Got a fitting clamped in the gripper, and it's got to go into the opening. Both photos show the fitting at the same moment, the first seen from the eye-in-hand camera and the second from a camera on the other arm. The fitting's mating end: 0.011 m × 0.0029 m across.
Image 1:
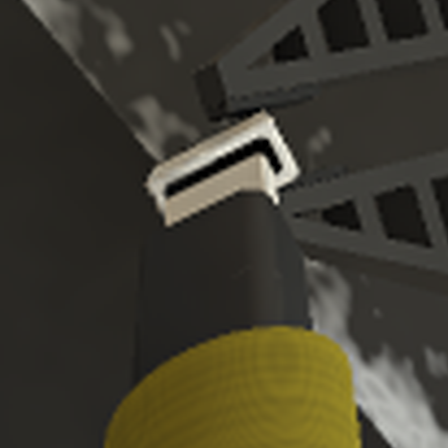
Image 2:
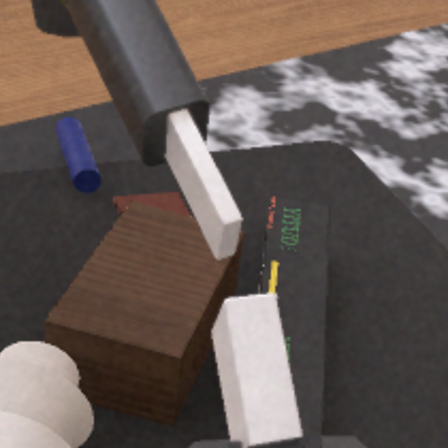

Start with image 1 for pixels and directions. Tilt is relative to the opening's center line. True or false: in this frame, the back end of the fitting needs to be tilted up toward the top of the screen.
True
